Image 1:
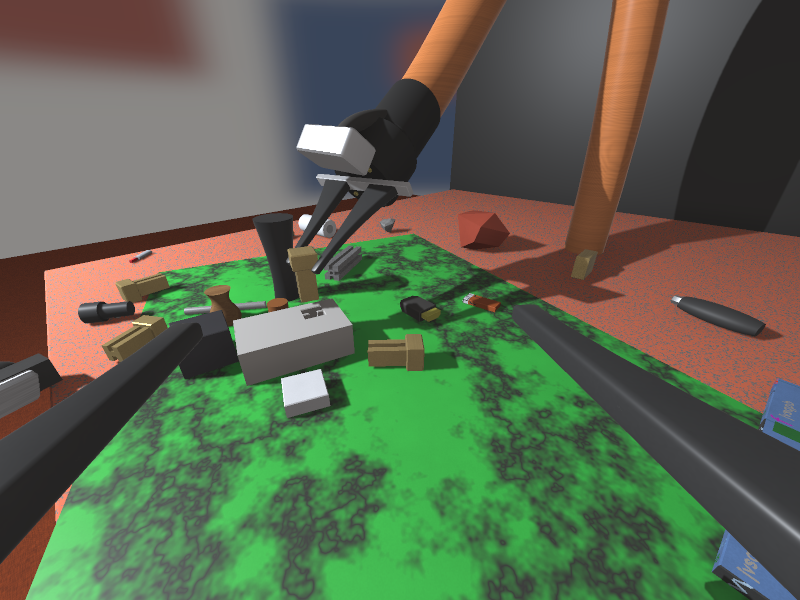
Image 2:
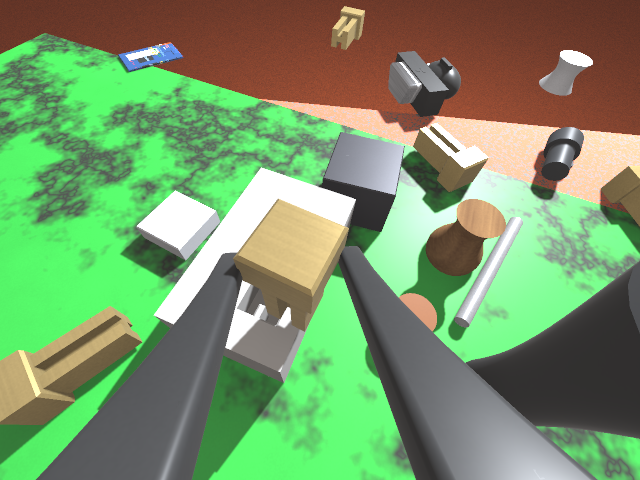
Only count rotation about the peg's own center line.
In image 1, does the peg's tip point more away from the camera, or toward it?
away
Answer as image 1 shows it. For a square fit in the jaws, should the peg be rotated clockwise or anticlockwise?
anticlockwise
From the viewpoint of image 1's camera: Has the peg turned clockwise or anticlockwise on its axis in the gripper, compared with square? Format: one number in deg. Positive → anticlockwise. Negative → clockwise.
-31
